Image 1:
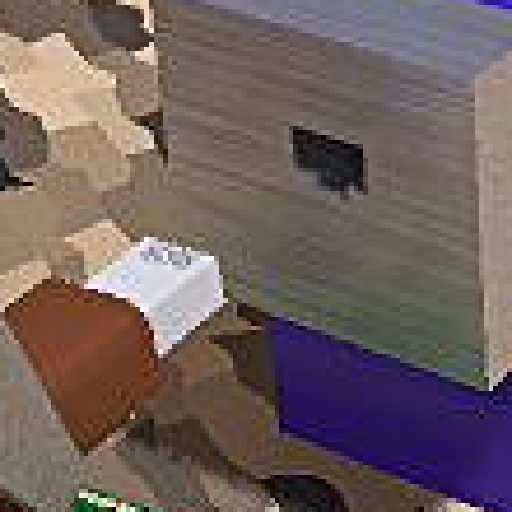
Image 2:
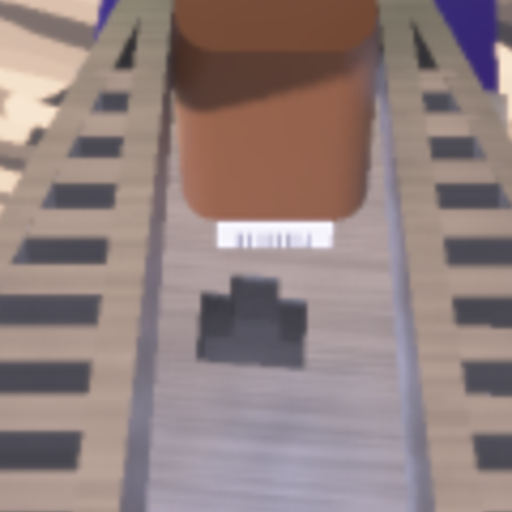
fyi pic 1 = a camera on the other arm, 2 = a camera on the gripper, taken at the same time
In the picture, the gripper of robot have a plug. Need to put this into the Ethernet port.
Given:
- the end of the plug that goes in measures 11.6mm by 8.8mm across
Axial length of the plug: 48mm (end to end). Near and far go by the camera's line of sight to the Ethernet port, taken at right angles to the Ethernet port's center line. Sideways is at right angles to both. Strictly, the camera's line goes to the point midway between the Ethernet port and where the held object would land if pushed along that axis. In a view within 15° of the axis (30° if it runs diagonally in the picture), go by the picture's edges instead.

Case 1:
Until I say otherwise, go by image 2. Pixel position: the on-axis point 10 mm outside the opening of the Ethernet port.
(251, 299)
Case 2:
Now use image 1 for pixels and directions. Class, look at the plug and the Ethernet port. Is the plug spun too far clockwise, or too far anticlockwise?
anticlockwise
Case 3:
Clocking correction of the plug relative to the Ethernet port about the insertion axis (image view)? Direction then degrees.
CW 4 deg
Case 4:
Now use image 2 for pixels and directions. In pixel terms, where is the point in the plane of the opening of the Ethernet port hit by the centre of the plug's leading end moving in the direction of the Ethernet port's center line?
(275, 303)
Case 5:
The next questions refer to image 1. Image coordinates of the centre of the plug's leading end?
(186, 268)
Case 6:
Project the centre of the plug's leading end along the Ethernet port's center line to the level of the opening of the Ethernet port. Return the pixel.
(315, 174)
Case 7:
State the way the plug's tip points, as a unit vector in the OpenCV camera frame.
[0.51, -0.42, 0.75]
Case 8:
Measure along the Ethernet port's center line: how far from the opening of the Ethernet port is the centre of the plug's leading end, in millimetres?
26.1 mm
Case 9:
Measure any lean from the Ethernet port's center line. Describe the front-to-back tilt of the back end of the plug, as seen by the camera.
Leaning away from the camera
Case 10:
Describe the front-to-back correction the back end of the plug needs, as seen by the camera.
Leaning toward the camera
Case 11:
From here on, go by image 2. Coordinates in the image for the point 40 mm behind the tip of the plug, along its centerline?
(275, 22)
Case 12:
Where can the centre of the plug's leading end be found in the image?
(274, 215)
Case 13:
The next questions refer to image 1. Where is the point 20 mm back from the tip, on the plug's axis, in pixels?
(75, 357)
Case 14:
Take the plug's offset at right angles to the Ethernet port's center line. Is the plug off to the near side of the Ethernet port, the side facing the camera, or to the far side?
far
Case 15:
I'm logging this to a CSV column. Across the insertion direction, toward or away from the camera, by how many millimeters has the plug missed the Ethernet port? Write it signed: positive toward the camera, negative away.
-3.8
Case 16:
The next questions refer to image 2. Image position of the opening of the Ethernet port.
(252, 330)
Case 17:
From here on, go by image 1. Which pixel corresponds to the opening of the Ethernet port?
(328, 159)
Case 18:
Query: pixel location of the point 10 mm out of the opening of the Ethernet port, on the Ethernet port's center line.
(281, 194)
